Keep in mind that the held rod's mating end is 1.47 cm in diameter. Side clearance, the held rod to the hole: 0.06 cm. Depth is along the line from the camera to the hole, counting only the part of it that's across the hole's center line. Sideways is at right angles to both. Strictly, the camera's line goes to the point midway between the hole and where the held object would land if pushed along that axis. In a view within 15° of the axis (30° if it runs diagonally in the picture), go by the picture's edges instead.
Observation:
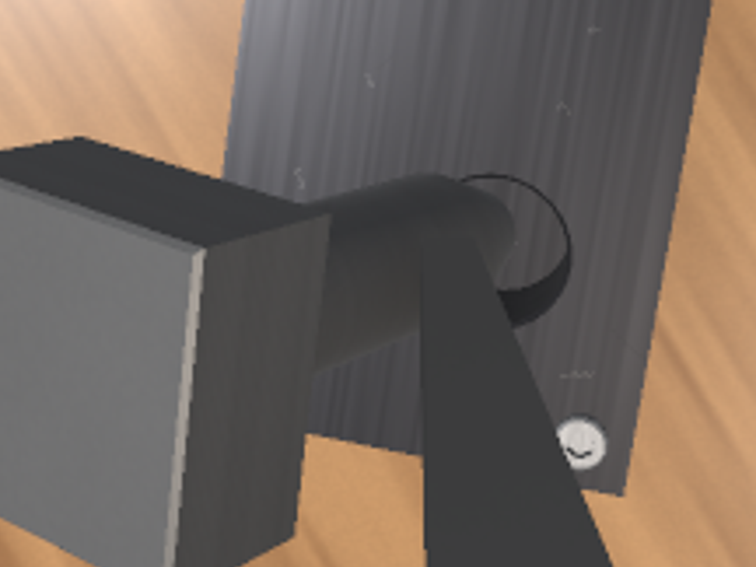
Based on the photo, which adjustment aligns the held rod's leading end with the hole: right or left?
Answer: right
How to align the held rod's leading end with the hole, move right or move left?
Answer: right
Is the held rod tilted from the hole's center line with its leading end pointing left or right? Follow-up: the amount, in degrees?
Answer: right, 24.4°
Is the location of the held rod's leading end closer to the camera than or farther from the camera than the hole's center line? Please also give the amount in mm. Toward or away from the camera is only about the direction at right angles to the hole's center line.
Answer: closer, 3 mm
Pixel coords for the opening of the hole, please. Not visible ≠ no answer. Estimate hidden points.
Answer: (491, 252)
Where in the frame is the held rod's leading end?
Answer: (479, 230)
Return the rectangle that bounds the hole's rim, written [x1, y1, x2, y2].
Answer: [416, 179, 566, 325]
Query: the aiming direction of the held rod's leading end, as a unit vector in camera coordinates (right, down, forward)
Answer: [0.56, -0.09, 0.82]
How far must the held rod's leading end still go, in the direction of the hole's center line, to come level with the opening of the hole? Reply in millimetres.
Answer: 3 mm
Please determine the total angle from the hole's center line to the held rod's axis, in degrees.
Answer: 25.5°
